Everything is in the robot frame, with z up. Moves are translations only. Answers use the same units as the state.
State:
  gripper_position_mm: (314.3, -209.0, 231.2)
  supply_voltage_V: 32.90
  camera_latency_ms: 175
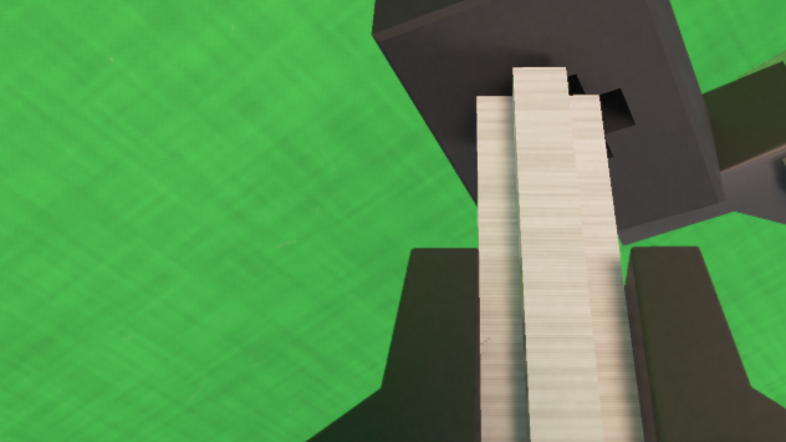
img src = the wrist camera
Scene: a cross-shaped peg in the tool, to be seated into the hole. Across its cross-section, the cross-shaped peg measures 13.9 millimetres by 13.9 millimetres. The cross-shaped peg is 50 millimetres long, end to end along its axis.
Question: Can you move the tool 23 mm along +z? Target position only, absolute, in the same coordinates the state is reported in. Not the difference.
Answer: (314.3, -209.0, 254.2)
